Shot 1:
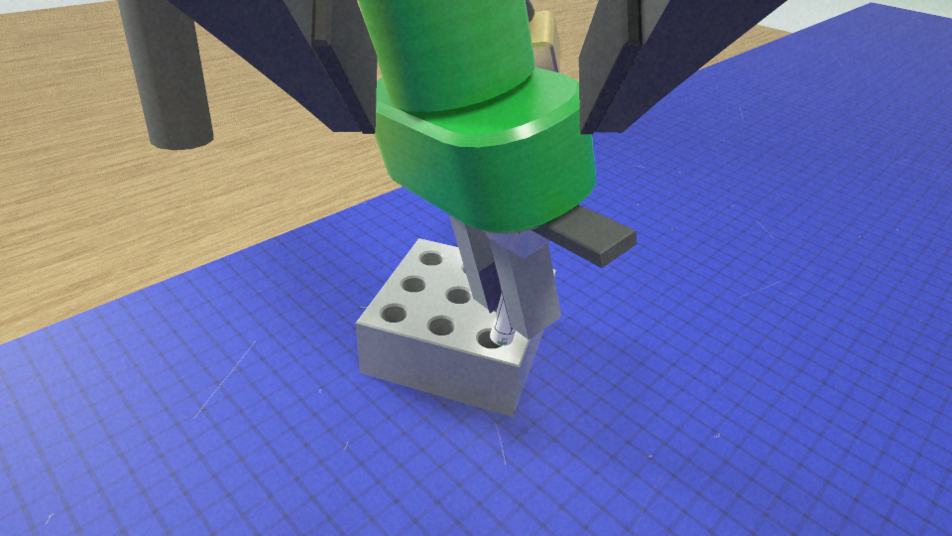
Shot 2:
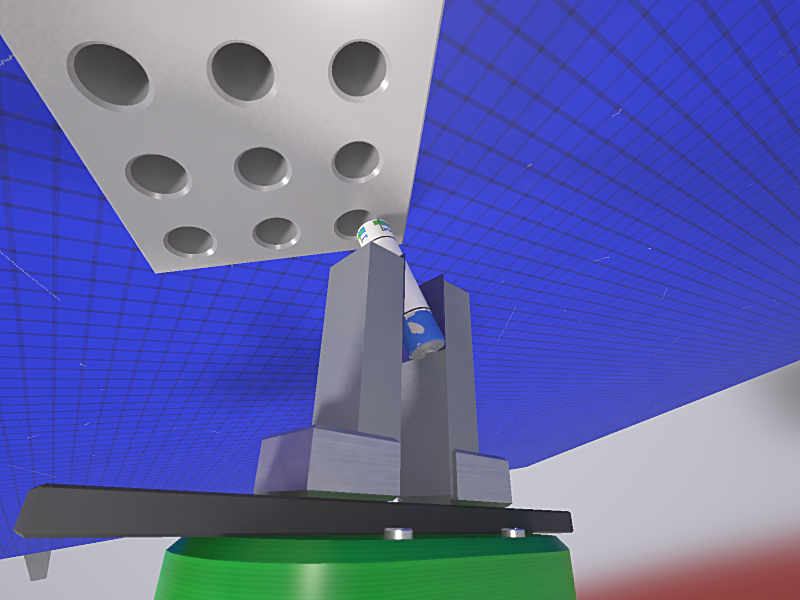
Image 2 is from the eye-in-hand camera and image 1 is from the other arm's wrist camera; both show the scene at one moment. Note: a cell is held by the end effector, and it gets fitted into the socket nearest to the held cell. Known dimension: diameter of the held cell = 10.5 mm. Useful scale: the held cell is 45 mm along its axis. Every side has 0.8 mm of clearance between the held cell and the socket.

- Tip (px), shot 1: (501, 337)
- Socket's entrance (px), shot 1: (491, 338)
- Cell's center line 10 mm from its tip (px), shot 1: (505, 322)
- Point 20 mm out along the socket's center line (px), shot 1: (494, 304)
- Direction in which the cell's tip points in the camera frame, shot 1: [-0.18, 0.77, 0.61]
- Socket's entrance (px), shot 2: (356, 225)
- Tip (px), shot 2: (372, 230)
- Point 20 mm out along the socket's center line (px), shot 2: (368, 276)
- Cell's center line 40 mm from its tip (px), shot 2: (421, 337)
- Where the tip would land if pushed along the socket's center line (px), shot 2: (371, 225)
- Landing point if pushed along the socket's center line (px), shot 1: (500, 341)

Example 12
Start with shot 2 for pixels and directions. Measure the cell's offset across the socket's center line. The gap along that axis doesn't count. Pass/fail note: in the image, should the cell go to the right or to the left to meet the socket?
To the left

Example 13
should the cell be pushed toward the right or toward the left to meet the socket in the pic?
toward the left

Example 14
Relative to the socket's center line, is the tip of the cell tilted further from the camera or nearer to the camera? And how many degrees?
Nearer, 1°

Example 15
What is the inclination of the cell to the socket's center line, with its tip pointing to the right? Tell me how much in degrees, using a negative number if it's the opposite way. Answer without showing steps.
-8

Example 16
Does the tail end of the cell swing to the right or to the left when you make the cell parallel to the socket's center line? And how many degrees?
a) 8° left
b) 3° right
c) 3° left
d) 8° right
a
